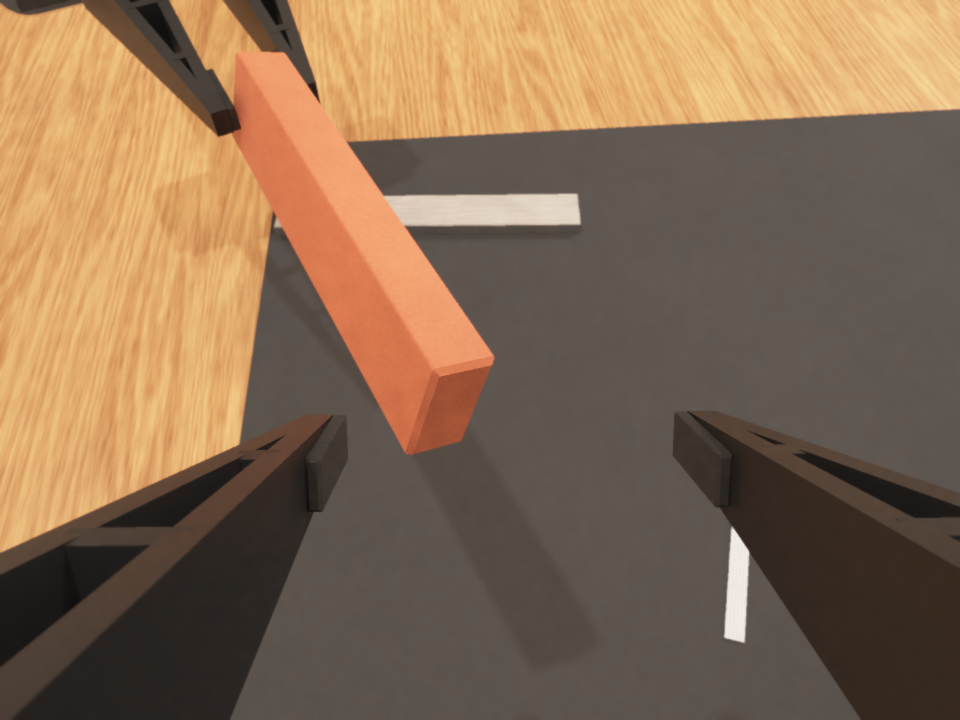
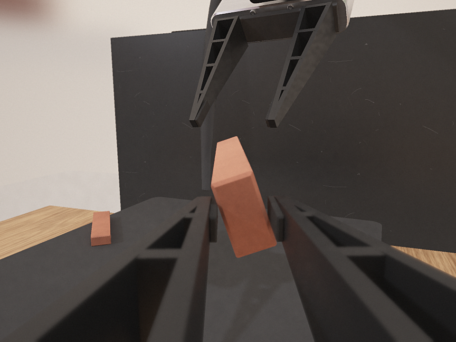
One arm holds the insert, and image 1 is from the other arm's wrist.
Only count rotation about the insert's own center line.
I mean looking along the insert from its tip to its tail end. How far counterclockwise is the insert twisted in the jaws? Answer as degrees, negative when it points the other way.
-18

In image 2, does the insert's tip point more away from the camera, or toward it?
Away
